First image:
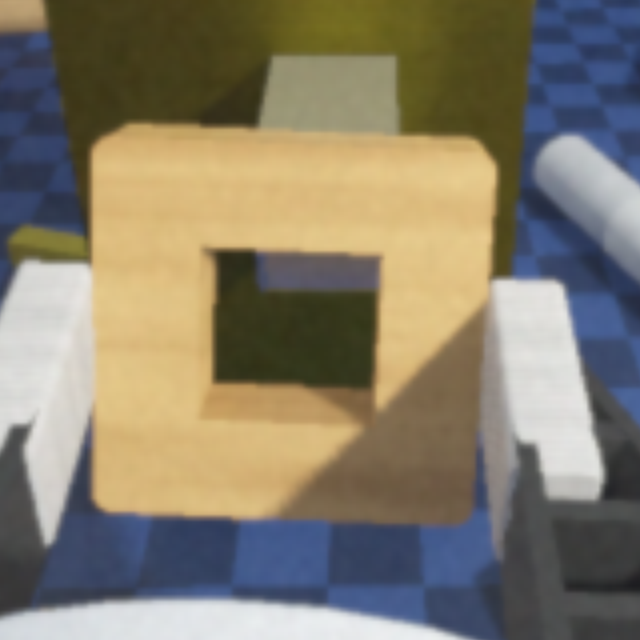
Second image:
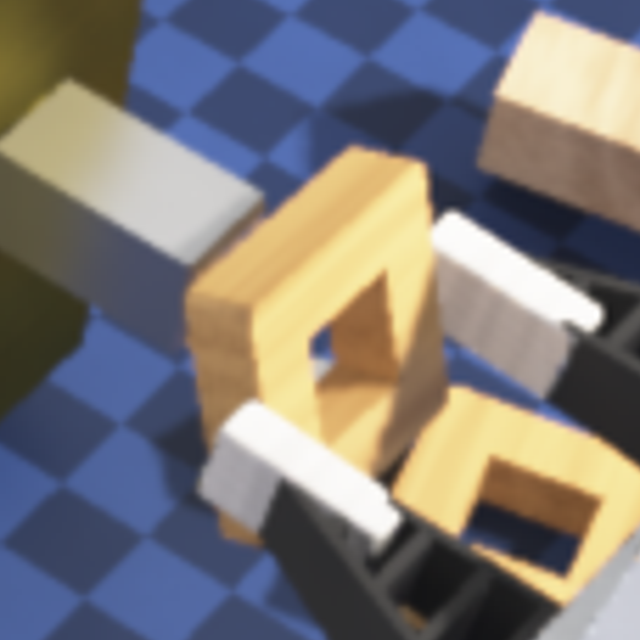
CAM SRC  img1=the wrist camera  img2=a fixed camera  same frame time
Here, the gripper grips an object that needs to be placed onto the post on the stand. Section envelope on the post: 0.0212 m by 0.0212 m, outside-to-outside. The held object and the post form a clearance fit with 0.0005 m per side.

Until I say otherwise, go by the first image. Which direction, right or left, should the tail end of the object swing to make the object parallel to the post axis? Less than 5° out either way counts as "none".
none
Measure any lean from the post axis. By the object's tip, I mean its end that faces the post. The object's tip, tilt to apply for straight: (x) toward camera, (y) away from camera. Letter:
x
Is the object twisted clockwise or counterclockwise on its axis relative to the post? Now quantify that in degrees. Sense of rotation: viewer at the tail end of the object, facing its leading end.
3° clockwise
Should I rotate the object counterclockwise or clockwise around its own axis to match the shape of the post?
Counterclockwise
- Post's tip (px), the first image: x=326, y=238
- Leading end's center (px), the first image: x=295, y=308
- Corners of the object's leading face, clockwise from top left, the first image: x=116, y=123, x=485, y=139, x=462, y=481, x=117, y=467
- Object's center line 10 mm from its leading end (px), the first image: x=290, y=331
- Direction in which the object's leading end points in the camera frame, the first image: [0.01, -0.19, 0.98]
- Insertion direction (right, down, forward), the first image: [0.01, -0.53, 0.85]
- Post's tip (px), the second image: x=225, y=279
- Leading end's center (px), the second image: x=287, y=342
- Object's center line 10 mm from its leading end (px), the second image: x=340, y=356
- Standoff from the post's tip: 15.0 mm
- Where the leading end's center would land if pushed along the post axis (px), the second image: x=211, y=296
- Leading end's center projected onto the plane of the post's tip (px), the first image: x=302, y=245
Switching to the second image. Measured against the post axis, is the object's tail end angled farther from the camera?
No
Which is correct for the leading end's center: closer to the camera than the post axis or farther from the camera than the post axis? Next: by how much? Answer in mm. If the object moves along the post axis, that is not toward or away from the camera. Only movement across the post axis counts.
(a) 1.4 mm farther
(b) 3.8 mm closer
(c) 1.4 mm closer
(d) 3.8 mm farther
c
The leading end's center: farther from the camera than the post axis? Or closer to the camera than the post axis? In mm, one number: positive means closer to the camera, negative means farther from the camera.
1.4
